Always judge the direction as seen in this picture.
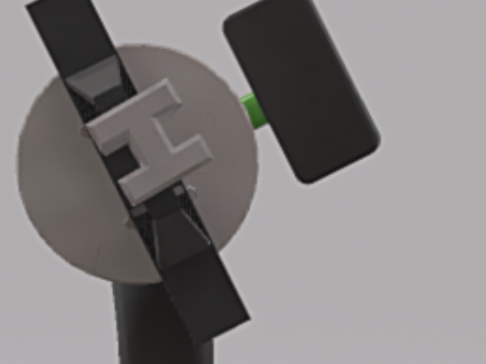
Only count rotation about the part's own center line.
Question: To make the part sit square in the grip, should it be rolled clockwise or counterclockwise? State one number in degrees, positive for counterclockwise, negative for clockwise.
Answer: -4
